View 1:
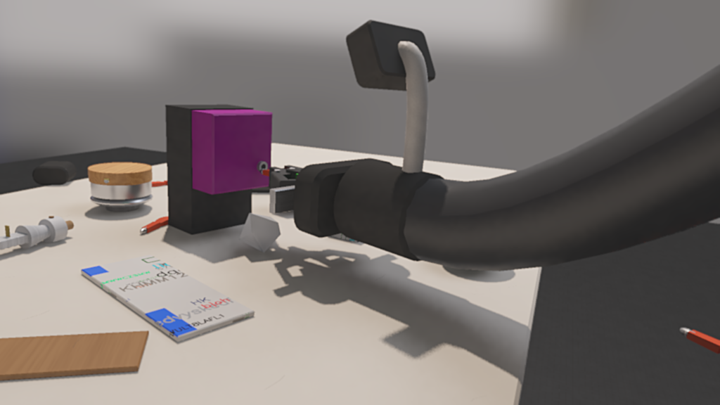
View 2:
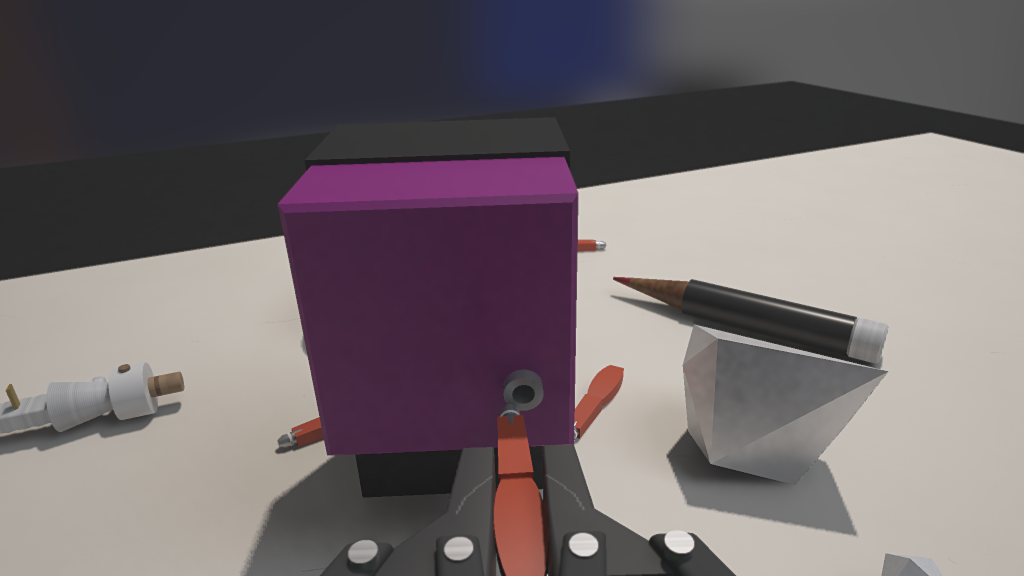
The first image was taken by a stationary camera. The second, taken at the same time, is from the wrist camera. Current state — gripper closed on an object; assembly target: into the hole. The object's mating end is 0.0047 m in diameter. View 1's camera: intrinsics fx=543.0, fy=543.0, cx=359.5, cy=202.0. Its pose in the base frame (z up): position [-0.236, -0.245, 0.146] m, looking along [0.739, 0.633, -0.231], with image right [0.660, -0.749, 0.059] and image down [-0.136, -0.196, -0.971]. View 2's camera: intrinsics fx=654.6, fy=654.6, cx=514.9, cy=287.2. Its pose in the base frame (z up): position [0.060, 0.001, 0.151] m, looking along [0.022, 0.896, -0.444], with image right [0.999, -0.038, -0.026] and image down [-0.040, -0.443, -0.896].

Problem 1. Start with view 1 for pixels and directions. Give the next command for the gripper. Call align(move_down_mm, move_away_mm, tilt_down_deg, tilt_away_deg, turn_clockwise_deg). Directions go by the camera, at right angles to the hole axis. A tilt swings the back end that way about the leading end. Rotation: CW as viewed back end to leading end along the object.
align(-4.1, 2.4, 1, -1, 0)

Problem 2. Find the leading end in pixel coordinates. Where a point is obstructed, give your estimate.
(260, 171)

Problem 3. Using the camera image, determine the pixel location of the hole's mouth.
(263, 166)

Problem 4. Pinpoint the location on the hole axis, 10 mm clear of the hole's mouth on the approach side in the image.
(270, 168)

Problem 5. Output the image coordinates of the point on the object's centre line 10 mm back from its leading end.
(268, 172)

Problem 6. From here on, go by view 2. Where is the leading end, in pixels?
(509, 408)

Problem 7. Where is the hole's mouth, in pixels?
(523, 394)

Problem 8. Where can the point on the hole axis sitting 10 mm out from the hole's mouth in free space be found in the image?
(525, 421)

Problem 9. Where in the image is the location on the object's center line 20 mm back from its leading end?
(514, 466)

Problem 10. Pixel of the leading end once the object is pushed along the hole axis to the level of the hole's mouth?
(509, 406)

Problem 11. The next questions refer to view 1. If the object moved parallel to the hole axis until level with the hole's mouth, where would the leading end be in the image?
(260, 170)
